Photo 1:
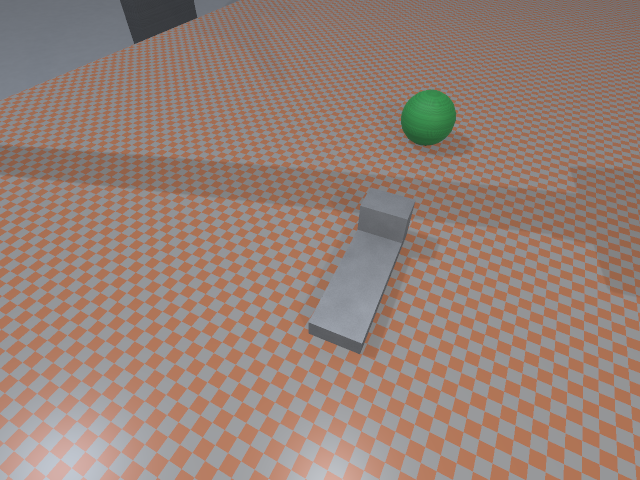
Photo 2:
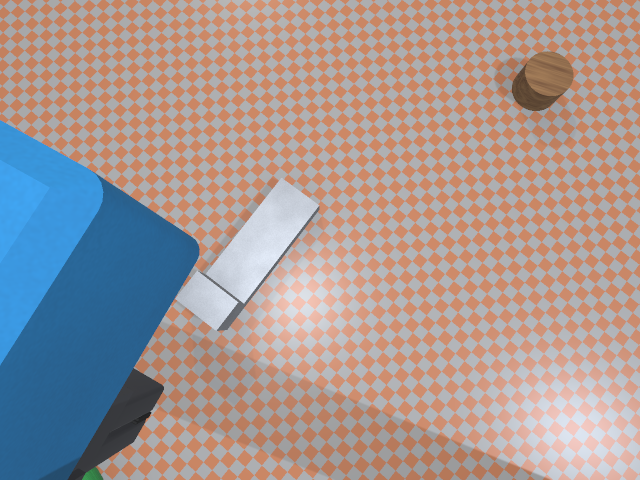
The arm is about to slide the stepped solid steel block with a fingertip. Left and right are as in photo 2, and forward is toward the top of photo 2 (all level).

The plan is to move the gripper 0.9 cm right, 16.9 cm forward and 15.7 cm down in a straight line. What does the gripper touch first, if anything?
Nothing
